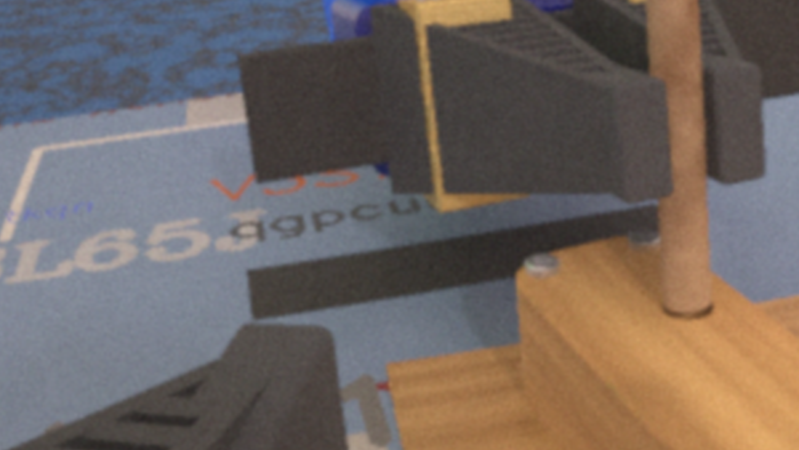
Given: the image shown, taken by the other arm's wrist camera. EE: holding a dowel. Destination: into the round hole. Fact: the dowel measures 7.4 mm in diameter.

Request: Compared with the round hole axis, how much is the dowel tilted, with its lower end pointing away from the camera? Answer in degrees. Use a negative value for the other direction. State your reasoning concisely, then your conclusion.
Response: If it were straight, the dowel would be seen about 60° from end-on
It's seen about 66° from end-on
Its upper end leans 66 - 60 = 6° away from the camera, so its lower end points towards the camera
So: -6
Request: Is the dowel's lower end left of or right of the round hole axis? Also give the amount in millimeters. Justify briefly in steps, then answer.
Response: Lower end at [687, 304], round hole at [687, 307]
Gap along the axis ≈ 0.5 mm
Pushed straight in, it lands at [687, 307]
Its miss has a component of 0.3 px left
Scale that way ≈ 6.49 px/mm
Offset = 0.3 / 6.49 = 0.0 mm
So: 0.0 mm
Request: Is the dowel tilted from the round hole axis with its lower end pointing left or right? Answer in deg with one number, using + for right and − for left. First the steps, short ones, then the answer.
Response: Lower end at [687, 304]
30 mm back along its center line: [678, 115]
If it were straight, that would be at [688, 121]
The difference has a component of 10.3 px left
At about 6.92 px/mm, that's 10.3 / 6.92 = 1.5 mm
Its upper end leans asin(1.5 / 30) = 3° that way, so its lower end points right
So: 3
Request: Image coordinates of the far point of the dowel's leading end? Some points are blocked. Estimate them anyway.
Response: [687, 294]
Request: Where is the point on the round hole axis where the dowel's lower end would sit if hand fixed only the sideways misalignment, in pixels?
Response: [687, 304]
